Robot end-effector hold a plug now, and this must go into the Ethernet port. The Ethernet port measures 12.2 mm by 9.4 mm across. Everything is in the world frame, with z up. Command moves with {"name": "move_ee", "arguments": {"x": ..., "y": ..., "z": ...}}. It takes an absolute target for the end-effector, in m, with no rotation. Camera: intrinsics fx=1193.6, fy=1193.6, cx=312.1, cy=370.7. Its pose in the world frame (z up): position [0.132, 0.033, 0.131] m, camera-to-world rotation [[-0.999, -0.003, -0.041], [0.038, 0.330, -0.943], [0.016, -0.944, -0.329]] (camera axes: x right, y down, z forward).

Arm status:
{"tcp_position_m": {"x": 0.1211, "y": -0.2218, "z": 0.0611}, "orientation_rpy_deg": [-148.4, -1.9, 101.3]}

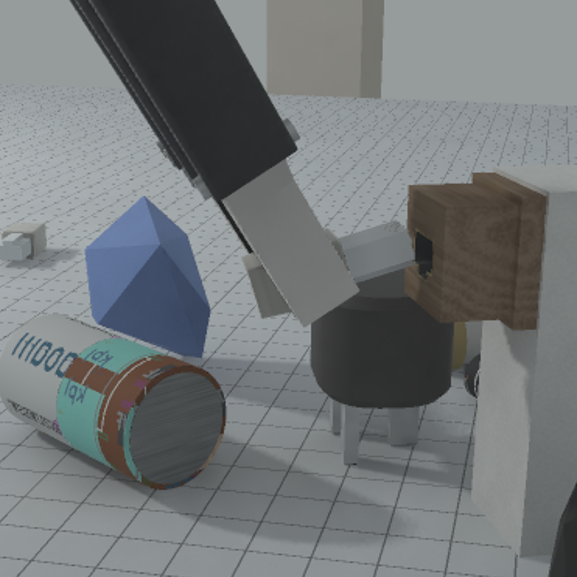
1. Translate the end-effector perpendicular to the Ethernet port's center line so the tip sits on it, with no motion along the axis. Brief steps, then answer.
Now at {"x": 0.1211, "y": -0.2218, "z": 0.0611}
Move by {"x": -0.0003, "y": 0.0014, "z": -0.0028}
x: 0.1211 - 0.0003 = 0.1208
y: -0.2218 + 0.0014 = -0.2204
z: 0.0611 - 0.0028 = 0.0583
=> {"name": "move_ee", "arguments": {"x": 0.1208, "y": -0.2204, "z": 0.0583}}
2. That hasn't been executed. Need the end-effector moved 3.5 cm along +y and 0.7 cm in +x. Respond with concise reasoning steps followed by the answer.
Now at {"x": 0.1211, "y": -0.2218, "z": 0.0611}
Move by {"x": 0.0070, "y": 0.0350, "z": 0.0000}
x: 0.1211 + 0.0070 = 0.1281
y: -0.2218 + 0.0350 = -0.1868
z: 0.0611 + 0.0000 = 0.0611
=> {"name": "move_ee", "arguments": {"x": 0.1281, "y": -0.1868, "z": 0.0611}}
